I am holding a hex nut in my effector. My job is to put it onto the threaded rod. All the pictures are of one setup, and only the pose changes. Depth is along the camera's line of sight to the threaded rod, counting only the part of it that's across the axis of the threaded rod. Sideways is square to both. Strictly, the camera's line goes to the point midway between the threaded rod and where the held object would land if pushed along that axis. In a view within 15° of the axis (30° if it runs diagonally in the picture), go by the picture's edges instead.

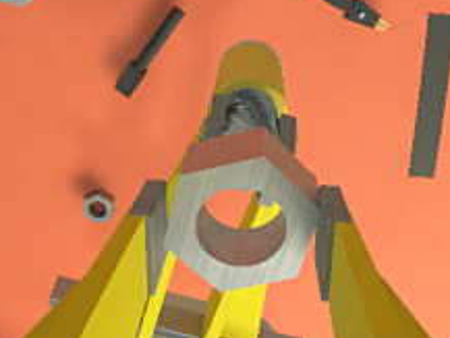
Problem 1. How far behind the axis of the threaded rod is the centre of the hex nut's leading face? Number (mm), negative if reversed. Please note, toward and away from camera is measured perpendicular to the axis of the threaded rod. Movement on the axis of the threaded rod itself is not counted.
0
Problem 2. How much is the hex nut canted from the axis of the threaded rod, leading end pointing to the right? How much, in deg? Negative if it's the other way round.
0
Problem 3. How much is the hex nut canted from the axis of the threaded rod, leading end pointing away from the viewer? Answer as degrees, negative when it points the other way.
0
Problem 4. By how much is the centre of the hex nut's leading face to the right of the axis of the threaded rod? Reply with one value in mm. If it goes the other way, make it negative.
0
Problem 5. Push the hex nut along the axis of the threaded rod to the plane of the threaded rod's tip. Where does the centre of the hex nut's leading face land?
(245, 161)
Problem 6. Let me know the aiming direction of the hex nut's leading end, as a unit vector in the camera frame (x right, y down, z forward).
[0.02, -0.50, 0.86]
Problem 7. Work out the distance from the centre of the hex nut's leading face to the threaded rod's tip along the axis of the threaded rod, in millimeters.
22 mm

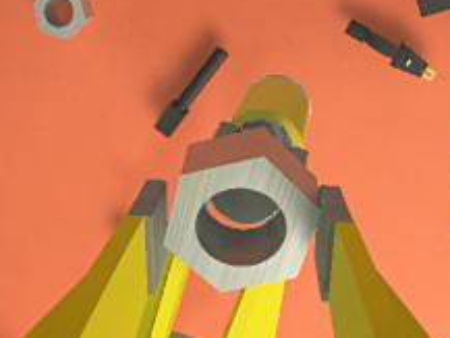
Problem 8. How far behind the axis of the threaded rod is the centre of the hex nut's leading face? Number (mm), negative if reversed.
-2
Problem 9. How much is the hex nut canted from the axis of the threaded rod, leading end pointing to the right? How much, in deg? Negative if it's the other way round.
-8
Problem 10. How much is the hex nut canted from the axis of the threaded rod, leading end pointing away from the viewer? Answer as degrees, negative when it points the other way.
-3
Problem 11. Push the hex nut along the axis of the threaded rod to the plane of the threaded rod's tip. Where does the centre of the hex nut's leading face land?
(245, 185)
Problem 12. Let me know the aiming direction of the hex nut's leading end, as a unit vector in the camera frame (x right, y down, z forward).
[0.02, -0.50, 0.86]
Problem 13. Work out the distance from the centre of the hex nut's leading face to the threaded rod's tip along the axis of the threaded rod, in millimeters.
6 mm

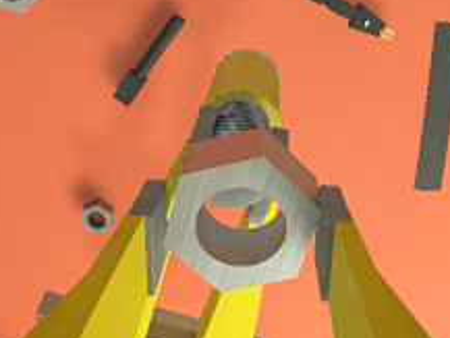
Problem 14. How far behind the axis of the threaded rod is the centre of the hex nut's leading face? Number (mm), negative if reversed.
0
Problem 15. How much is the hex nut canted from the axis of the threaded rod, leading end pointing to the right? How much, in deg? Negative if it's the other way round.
-1
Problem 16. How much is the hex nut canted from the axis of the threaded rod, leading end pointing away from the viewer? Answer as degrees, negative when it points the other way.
-1
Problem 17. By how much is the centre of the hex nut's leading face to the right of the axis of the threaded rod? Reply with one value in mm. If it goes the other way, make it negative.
4
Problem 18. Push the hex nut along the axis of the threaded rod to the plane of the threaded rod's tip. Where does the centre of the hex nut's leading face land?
(244, 179)
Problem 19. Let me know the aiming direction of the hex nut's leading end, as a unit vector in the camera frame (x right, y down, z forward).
[0.02, -0.50, 0.86]
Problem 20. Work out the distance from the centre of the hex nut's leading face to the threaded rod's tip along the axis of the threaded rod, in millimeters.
9 mm

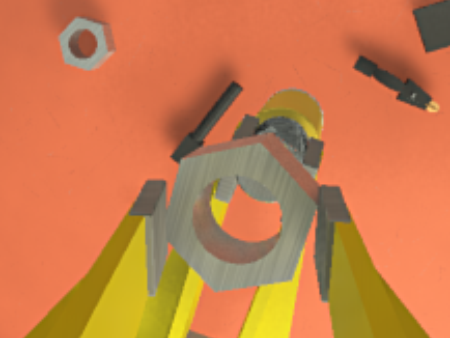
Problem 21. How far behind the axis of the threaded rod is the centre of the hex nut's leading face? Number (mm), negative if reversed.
3
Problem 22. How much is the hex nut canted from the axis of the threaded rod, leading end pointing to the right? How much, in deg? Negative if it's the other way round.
3
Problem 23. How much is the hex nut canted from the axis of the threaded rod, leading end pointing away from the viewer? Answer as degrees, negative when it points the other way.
2
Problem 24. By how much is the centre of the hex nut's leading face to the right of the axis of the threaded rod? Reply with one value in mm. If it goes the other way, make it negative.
-1
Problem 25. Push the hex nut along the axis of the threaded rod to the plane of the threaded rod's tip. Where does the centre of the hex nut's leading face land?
(261, 178)
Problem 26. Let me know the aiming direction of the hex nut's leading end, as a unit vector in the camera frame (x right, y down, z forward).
[0.18, -0.27, 0.95]
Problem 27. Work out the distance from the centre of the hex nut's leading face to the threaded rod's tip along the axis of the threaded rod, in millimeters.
27 mm

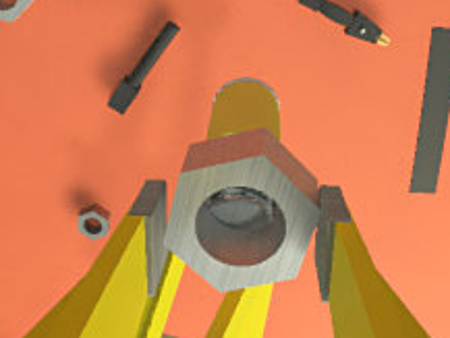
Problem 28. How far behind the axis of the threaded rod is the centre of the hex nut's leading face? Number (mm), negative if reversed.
-14
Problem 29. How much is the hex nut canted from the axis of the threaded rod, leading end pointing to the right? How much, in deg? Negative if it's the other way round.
1
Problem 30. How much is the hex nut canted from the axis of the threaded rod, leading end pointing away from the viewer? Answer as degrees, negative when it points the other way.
3
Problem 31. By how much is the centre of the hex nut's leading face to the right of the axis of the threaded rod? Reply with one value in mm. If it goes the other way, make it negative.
1
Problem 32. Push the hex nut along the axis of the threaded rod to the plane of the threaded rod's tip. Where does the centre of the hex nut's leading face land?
(244, 191)
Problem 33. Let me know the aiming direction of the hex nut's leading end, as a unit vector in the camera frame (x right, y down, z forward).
[0.04, -0.48, 0.88]
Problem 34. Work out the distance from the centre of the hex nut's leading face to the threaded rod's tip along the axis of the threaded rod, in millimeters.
1 mm

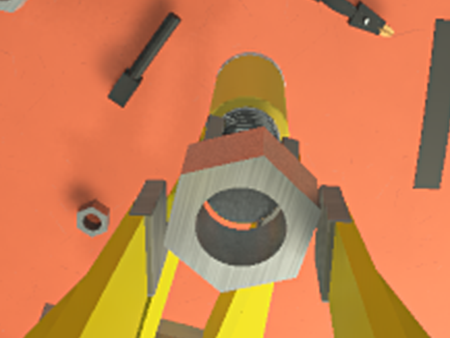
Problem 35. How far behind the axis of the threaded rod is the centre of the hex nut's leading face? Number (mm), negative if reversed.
0
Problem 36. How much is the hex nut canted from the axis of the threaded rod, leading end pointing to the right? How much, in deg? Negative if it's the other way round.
0
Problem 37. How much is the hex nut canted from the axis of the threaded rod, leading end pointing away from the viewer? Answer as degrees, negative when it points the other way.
1
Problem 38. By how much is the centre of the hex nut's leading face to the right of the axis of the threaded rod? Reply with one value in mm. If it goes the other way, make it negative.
0
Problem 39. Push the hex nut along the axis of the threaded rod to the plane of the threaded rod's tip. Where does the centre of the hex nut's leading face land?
(243, 192)
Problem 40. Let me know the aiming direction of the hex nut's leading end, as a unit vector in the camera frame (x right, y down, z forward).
[0.02, -0.50, 0.87]
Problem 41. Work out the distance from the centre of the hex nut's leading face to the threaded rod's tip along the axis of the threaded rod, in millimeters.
0 mm

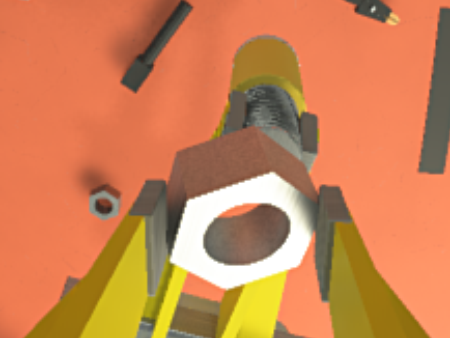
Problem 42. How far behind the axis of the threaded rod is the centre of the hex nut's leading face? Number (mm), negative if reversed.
0
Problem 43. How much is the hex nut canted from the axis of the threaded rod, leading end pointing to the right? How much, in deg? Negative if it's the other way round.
-15
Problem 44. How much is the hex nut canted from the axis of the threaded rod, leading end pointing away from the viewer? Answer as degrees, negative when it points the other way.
-14
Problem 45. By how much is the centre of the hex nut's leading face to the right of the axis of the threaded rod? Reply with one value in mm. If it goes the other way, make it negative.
-10
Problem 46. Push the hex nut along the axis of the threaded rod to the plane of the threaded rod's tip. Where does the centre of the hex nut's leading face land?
(234, 160)
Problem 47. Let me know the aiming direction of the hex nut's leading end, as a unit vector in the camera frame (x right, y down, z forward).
[-0.23, -0.69, 0.69]
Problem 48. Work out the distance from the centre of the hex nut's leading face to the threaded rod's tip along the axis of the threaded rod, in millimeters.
17 mm

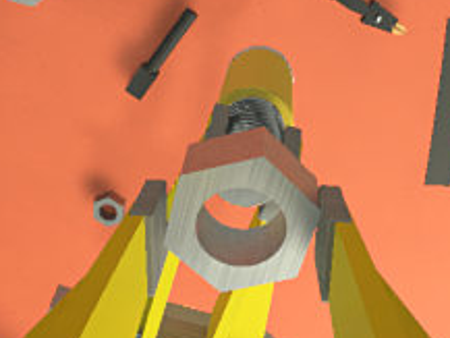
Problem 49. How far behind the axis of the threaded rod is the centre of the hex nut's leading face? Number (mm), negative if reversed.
0
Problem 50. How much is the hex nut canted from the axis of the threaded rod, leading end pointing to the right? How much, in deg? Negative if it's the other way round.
-2
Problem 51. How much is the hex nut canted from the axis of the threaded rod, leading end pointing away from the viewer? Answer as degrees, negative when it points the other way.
0
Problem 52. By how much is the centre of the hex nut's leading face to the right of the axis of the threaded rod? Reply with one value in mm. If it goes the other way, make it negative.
0
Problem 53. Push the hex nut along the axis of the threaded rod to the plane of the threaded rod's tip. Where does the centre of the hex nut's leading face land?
(245, 176)
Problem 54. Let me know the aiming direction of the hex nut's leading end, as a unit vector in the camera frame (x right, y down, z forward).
[0.02, -0.50, 0.86]
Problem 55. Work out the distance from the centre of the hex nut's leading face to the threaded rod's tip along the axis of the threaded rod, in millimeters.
11 mm
